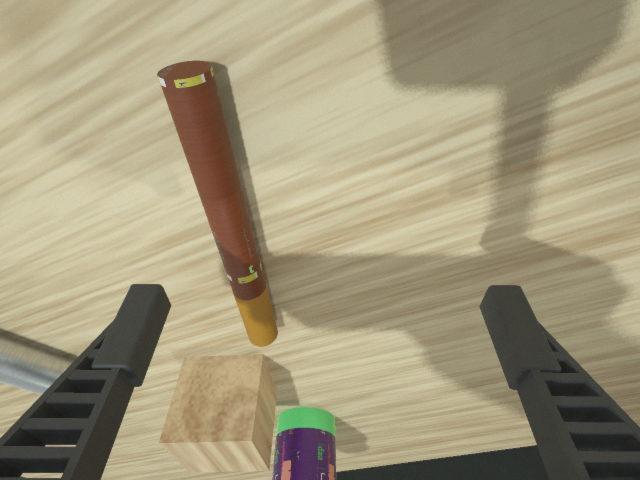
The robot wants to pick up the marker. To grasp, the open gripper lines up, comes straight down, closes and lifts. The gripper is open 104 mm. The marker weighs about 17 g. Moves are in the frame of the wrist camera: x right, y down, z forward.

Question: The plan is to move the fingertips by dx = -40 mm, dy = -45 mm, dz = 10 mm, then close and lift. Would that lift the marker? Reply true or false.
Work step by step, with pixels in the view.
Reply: Open fingertips: (68, 166) and (359, 166)
Their height above the table: 8 mm
Way in: clear.
The fingers overlap it by 8 mm from their tips.
Width at the pads: 15 mm
Once gripped, the pads press on it about 5° from head-on.
Weight: about 17 g
Center of mass: (235, 241), 37 mm horizontally from the middle of where it's gripped
The pads can hold that.
Answer: true
